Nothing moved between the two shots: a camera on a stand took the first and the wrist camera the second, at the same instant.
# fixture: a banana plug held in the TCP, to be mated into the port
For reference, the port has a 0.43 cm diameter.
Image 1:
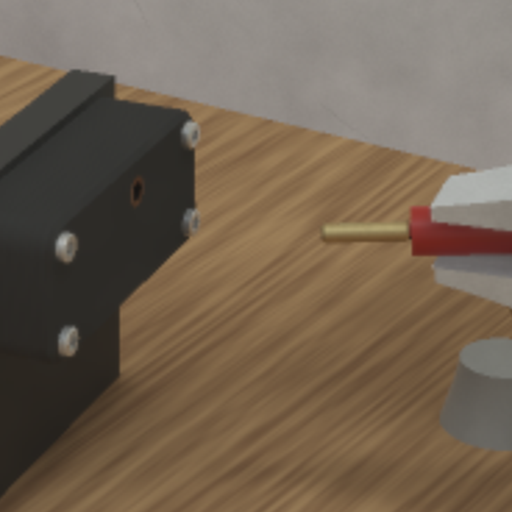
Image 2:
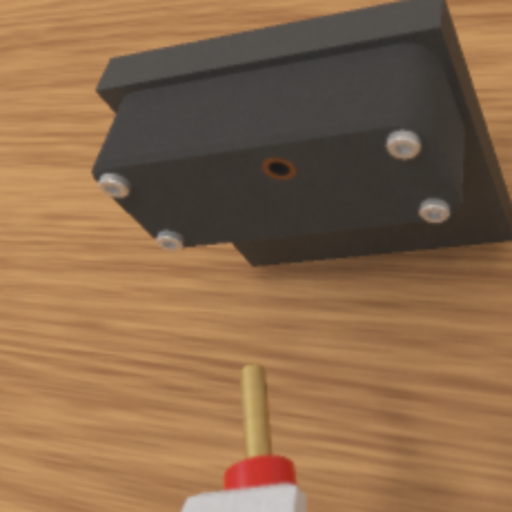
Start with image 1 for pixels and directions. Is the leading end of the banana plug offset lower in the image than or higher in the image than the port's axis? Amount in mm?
1.9 mm lower
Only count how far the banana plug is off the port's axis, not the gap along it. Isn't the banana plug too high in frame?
No
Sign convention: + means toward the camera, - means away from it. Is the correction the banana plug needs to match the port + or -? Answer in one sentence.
The correction is +.
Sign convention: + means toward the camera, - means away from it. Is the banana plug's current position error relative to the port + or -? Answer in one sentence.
The error is -.
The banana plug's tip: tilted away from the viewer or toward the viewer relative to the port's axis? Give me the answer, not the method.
Toward
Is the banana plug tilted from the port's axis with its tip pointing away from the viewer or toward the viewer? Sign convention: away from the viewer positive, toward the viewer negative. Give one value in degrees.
-15.5
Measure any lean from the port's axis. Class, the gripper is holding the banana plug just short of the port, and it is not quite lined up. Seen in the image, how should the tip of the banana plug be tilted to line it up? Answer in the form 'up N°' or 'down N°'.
up 11.7°
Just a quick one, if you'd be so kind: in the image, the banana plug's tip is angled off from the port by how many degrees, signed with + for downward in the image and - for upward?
+11.7°
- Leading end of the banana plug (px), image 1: (321, 233)
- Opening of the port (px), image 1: (136, 191)
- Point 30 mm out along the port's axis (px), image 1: (271, 215)
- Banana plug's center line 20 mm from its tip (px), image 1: (421, 231)
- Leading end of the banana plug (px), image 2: (252, 368)
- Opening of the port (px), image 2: (279, 168)
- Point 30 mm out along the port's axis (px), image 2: (245, 306)
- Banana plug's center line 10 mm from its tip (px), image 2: (256, 423)
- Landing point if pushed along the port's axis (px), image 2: (295, 177)
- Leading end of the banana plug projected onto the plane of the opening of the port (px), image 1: (141, 201)
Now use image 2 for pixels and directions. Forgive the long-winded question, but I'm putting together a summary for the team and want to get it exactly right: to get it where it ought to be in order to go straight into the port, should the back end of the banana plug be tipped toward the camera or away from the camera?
Away
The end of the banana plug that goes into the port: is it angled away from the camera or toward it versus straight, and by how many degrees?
Away from the camera, 13.8°
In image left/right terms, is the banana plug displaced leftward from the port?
No
